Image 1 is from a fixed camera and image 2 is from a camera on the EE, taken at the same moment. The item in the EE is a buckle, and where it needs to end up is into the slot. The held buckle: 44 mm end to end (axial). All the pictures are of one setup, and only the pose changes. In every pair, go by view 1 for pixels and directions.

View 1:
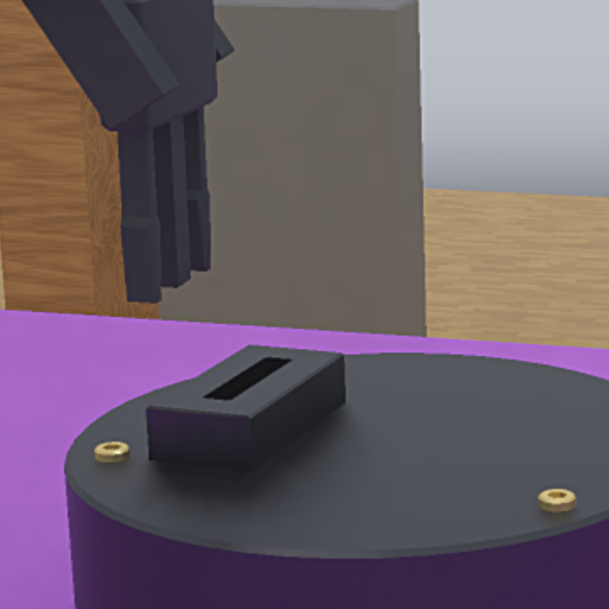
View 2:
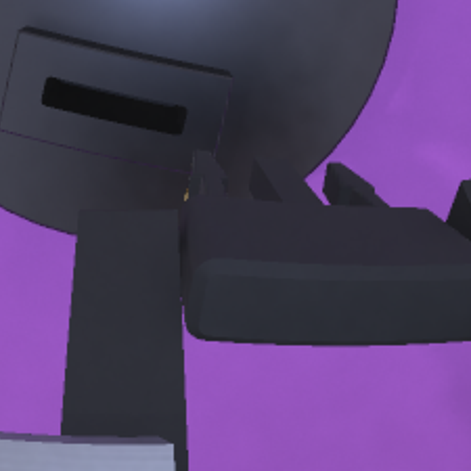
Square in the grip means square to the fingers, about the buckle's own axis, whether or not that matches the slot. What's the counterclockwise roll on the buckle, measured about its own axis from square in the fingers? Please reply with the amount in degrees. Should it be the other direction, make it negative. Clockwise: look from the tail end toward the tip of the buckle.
-9.9

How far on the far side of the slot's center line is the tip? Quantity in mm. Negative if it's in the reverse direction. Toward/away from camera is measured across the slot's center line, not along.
-20

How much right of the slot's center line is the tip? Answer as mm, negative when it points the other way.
-11

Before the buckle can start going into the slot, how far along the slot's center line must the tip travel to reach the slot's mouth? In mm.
21 mm

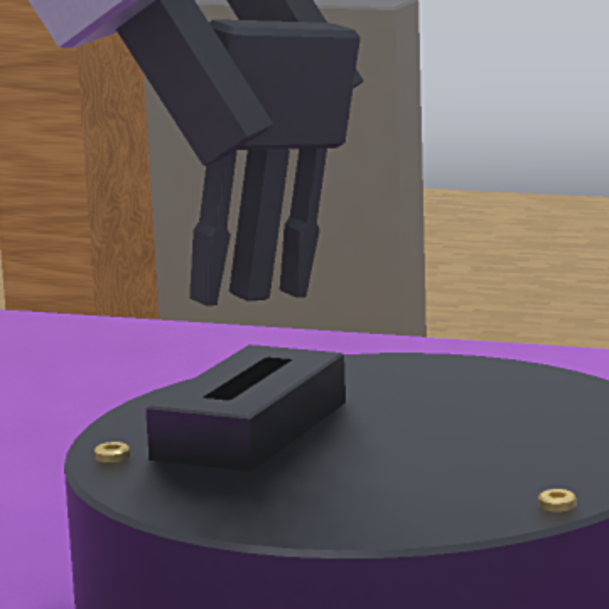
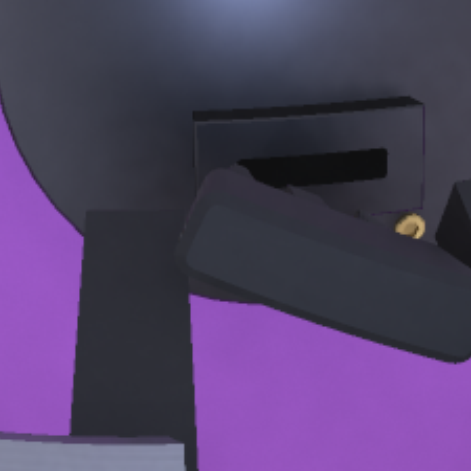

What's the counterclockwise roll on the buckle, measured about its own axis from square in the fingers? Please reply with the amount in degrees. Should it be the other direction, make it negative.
-25.4

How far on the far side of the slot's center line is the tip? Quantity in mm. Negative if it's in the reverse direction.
5

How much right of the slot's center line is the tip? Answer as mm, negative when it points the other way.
1

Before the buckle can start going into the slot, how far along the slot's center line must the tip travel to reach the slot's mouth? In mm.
12 mm

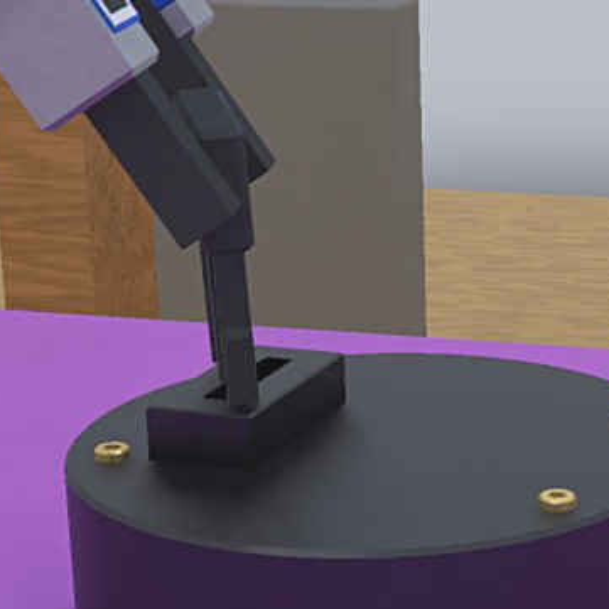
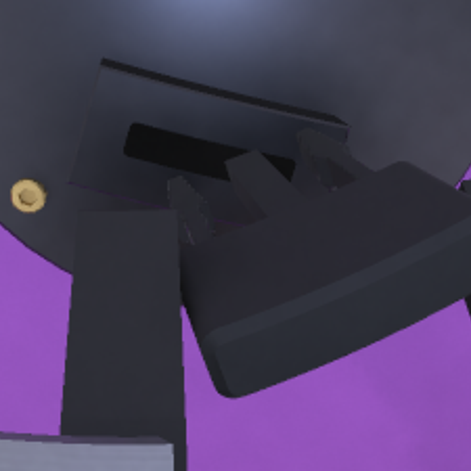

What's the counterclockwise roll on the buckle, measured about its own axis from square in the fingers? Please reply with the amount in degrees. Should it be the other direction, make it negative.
16.3

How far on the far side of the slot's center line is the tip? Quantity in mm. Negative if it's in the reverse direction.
-4

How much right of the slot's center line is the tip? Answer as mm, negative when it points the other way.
-2

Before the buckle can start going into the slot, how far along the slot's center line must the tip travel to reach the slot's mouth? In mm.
1 mm
